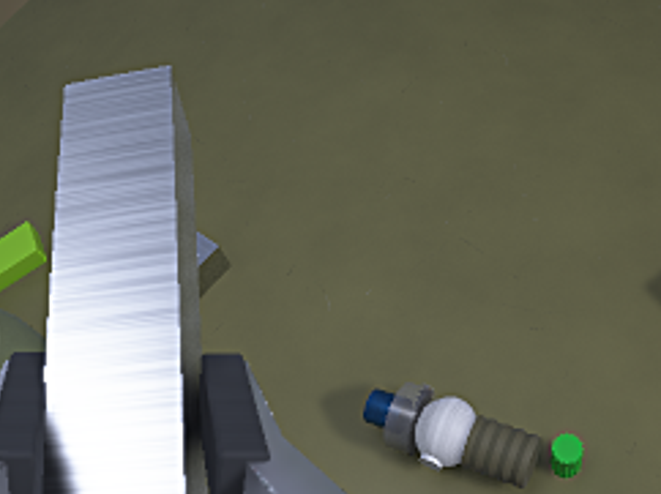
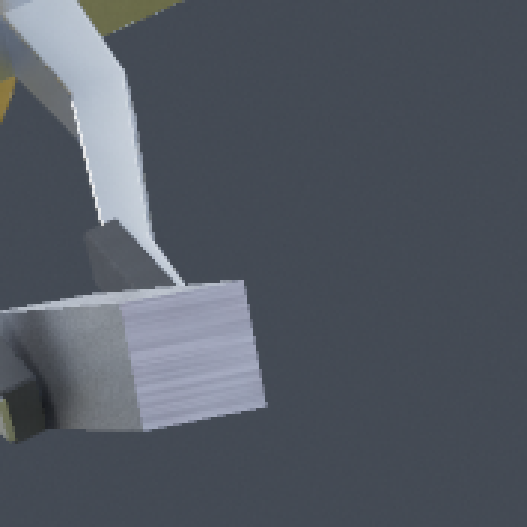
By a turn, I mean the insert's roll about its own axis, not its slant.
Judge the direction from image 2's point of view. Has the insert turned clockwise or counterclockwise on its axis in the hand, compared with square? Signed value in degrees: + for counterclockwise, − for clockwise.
-15

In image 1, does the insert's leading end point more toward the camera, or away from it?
away
